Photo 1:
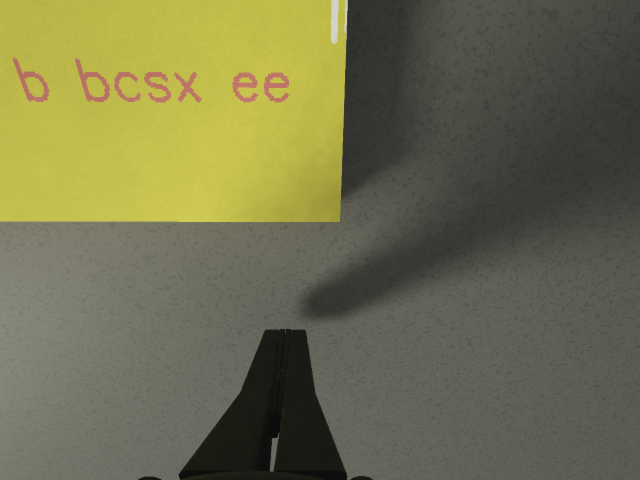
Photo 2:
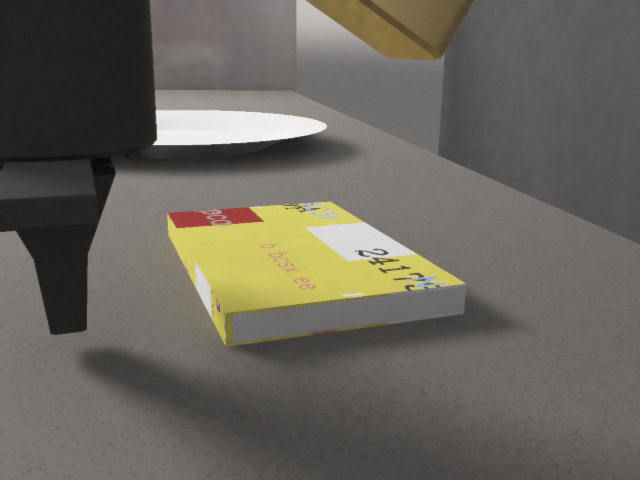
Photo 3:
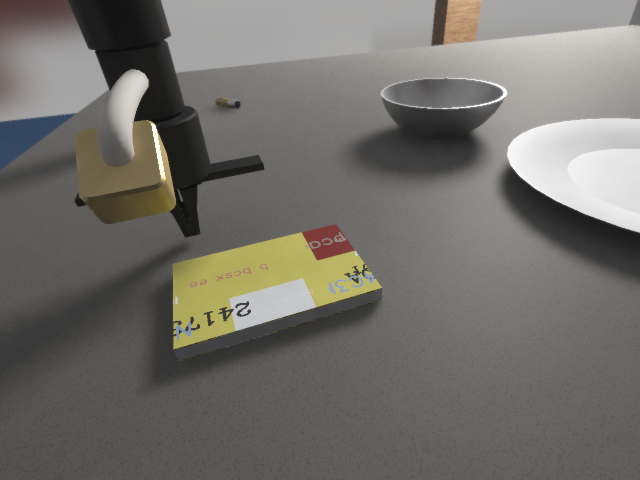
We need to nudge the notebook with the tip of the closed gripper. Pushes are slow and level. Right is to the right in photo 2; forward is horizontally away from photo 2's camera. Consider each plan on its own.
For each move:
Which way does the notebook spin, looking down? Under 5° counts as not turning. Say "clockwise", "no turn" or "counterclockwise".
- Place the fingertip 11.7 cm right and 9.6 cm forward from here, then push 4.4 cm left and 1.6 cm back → no turn
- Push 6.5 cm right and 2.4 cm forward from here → counterclockwise
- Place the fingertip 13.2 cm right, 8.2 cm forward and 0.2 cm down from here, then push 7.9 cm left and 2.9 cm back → clockwise
